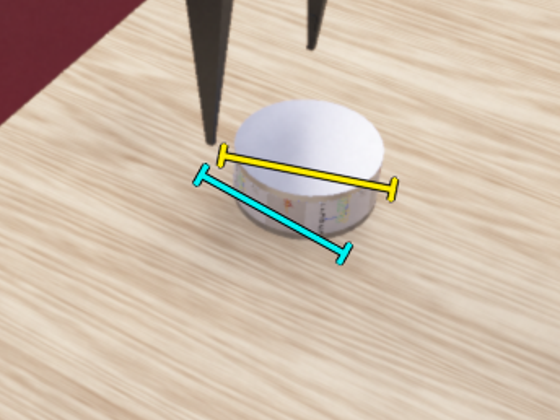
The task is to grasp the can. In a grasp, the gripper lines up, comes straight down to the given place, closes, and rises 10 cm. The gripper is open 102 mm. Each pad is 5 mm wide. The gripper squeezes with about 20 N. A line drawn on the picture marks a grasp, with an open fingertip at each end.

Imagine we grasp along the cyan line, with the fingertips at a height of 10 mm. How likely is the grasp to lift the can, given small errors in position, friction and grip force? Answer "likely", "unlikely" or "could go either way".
unlikely
